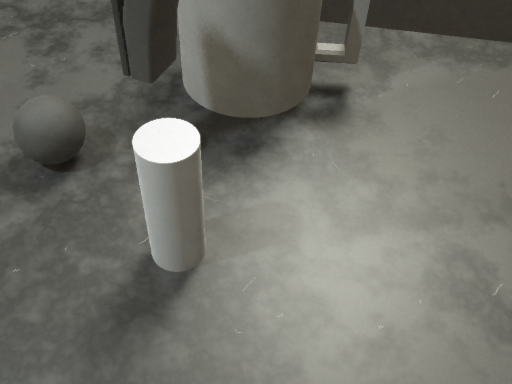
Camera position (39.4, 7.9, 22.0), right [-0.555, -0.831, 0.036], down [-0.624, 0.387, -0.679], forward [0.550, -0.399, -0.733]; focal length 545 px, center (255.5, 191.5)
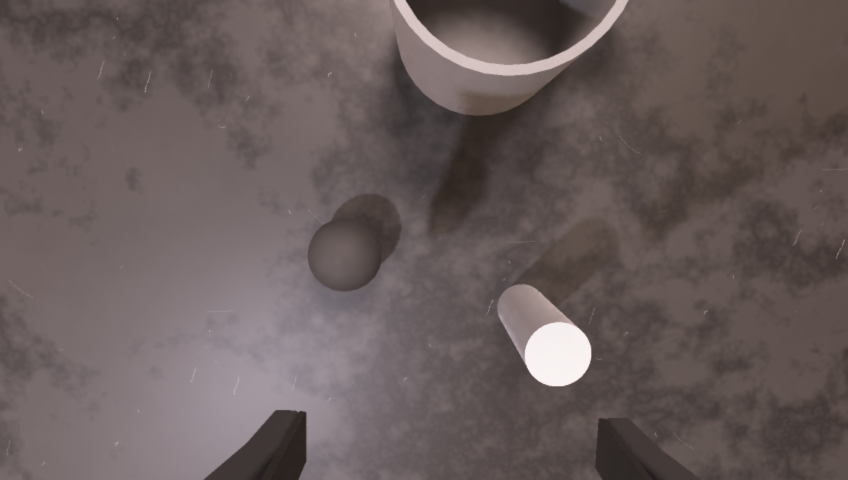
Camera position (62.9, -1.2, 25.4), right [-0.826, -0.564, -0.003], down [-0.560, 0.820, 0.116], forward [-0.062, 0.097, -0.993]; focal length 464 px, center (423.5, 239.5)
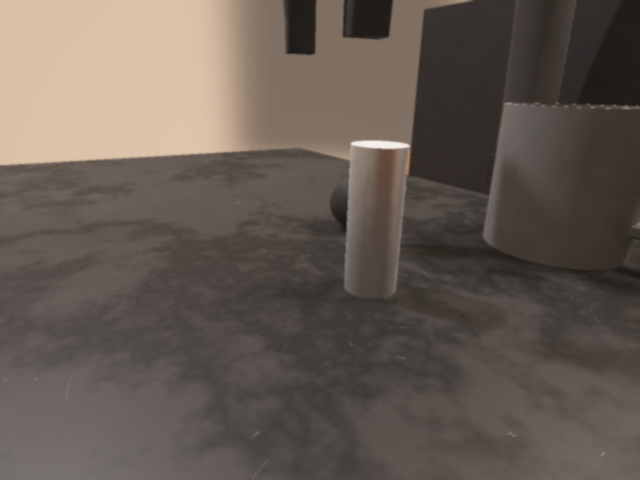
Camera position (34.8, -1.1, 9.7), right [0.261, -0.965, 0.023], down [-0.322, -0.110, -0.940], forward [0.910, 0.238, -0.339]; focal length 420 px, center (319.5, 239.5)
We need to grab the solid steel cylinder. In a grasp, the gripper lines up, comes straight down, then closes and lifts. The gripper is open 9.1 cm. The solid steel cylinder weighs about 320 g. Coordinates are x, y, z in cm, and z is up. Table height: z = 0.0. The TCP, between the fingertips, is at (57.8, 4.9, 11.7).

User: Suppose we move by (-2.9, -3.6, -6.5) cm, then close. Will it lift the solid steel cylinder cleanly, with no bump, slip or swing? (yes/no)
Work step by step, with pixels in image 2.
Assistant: Open fingertips: (439, 330) and (641, 334)
Their height above the table: 5.2 cm
Way in: clear.
The fingers overlap it by 2.1 cm from their tips.
Width at the pads: 2.6 cm
Once gripped, the pads press on it head-on.
Weight: about 320 g
Center of mass: (536, 327), 0.2 cm horizontally from the middle of where it's gripped
The pads can hold that.
Answer: yes
